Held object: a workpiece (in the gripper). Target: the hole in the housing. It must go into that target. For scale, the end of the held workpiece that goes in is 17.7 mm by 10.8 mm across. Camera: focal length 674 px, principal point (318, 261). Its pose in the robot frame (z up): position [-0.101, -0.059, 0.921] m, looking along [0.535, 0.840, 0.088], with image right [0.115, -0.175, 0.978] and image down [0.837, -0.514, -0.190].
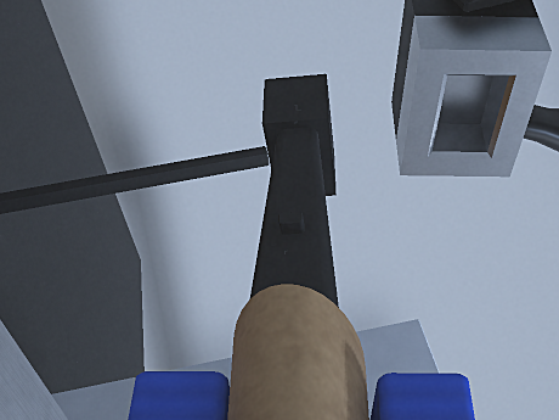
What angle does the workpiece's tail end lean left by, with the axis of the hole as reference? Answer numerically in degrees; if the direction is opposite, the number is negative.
-0.7
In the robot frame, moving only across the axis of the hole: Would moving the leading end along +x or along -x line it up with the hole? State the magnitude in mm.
6.0 mm +x
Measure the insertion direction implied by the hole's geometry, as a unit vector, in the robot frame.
[-0.31, 0.93, 0.20]
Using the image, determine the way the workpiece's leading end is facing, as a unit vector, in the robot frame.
[-0.31, 0.93, 0.19]
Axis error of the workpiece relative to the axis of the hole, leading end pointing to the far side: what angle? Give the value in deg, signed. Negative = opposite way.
-0.2
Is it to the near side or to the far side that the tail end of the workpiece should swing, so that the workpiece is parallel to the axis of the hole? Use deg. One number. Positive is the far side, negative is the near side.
-0.2
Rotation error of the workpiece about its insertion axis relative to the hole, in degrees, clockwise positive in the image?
-6.6
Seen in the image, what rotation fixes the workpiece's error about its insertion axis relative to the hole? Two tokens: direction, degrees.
clockwise 6.6
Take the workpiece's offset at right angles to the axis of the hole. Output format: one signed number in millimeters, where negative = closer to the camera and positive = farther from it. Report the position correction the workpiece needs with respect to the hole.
7.6
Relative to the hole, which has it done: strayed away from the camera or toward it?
toward
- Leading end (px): (301, 114)
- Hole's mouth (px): (469, 118)
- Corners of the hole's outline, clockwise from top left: (448, 78), (510, 79), (488, 155), (432, 154)
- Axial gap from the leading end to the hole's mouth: 1.9 mm
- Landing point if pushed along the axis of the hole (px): (301, 108)
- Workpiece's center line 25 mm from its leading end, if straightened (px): (299, 215)
